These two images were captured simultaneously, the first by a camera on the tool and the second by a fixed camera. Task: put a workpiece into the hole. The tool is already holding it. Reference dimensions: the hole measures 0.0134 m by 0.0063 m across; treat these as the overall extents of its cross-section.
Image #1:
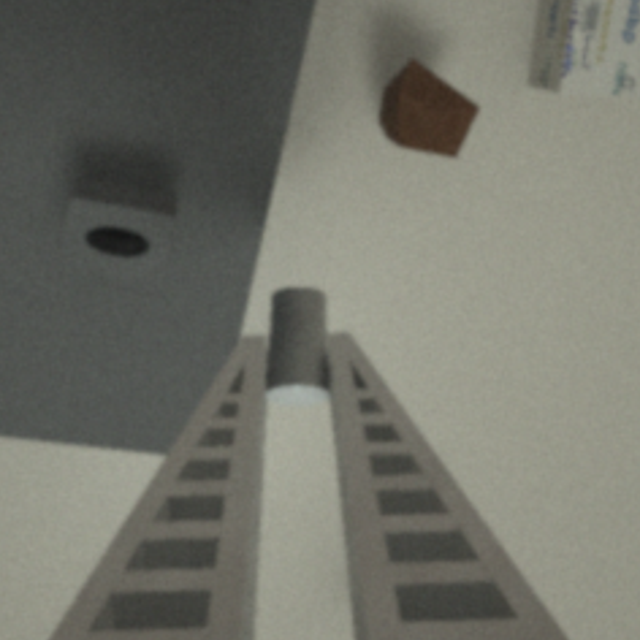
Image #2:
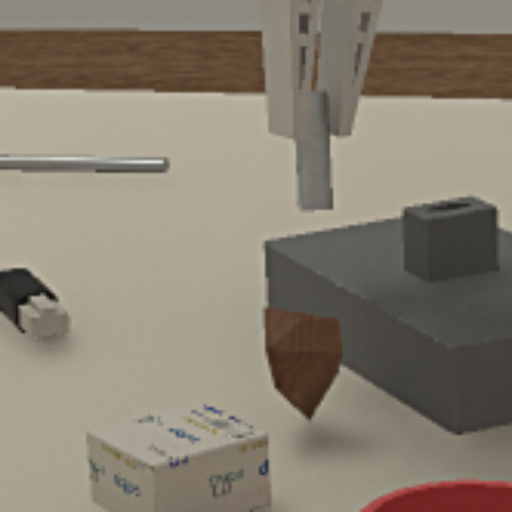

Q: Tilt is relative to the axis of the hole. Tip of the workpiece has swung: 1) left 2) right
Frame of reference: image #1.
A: 2
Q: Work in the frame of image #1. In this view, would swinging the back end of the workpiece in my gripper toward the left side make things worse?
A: Yes
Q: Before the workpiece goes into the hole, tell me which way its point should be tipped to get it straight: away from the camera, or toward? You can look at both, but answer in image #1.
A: Away
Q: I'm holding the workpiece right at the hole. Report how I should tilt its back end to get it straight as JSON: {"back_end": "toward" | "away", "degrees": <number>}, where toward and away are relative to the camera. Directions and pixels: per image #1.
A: {"back_end": "toward", "degrees": 11}
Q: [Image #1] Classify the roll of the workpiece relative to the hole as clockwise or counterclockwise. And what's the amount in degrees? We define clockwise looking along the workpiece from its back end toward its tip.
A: counterclockwise, 14 degrees
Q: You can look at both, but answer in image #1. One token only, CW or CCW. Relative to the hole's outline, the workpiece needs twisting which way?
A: CW
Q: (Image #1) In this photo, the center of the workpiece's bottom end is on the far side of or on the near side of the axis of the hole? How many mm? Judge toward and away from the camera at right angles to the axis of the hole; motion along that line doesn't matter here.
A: far side, 16.1 mm
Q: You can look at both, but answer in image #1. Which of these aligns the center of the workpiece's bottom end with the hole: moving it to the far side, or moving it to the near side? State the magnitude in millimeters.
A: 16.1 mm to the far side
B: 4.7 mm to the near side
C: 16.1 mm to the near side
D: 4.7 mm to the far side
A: C
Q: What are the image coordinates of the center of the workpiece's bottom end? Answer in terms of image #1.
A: (298, 296)
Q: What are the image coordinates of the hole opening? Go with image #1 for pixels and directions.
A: (117, 241)
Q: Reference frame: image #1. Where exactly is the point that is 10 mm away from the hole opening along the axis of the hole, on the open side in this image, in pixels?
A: (114, 256)
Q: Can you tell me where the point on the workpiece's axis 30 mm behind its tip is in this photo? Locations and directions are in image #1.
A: (297, 385)
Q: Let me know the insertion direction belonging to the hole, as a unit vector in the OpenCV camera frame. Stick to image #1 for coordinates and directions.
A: [-0.16, -0.31, 0.94]
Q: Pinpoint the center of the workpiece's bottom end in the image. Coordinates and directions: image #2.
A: (316, 210)
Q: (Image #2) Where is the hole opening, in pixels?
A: (449, 207)
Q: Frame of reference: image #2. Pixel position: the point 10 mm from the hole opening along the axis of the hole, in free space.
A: (448, 172)
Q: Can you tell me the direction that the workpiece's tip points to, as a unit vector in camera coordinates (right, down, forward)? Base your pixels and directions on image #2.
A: [0.06, 1.00, 0.06]
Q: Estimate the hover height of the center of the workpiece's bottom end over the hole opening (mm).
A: 4.7 mm
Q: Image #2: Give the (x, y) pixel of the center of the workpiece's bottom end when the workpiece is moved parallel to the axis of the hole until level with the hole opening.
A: (316, 226)
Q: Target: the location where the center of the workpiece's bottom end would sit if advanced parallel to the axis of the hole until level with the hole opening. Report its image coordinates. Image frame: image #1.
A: (295, 288)
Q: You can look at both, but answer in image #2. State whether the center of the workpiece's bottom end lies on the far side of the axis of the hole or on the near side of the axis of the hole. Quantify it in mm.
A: near side, 13.7 mm
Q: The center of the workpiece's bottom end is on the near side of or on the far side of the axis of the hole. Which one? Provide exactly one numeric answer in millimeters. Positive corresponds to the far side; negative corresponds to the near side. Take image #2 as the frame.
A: -13.7
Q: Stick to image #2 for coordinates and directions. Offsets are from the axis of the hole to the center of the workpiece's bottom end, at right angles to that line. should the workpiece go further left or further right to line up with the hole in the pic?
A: further right
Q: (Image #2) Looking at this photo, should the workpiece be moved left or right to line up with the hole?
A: It should be moved right.
